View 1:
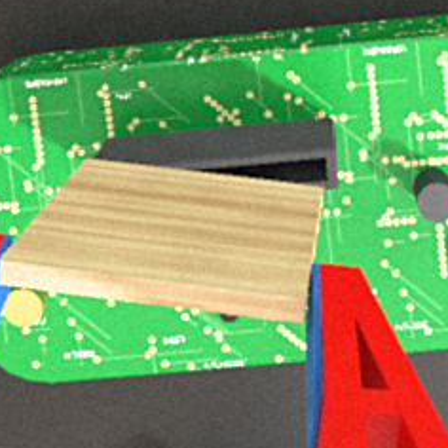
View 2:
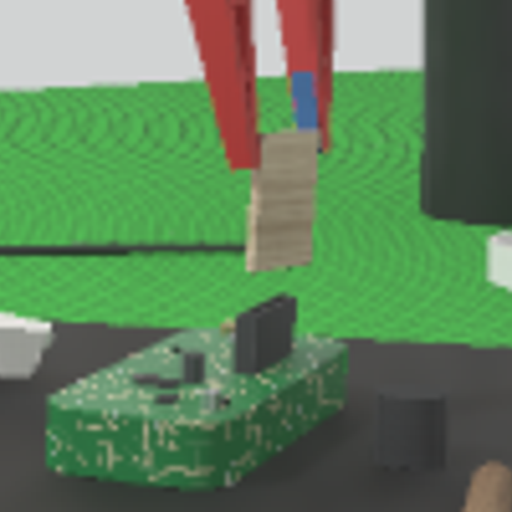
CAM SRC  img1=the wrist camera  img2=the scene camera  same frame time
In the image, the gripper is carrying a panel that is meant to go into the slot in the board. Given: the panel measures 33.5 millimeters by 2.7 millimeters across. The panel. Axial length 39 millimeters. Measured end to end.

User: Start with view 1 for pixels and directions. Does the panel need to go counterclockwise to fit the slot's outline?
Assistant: Yes
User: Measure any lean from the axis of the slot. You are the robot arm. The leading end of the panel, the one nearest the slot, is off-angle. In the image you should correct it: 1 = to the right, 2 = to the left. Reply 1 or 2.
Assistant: 2
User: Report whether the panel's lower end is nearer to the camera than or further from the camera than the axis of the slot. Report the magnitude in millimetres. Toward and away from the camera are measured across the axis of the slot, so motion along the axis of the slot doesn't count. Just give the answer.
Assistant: nearer, 3.1 mm
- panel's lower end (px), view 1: (203, 181)
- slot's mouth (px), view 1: (211, 179)
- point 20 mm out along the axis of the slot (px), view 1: (198, 227)
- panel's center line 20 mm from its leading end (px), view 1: (179, 230)
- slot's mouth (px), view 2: (266, 305)
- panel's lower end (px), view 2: (278, 268)
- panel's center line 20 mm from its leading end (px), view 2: (283, 198)
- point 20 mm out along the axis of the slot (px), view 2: (268, 235)
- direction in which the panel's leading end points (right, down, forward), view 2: [-0.07, 1.00, -0.01]
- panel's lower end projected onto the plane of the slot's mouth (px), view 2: (277, 306)
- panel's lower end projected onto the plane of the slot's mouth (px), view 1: (210, 158)
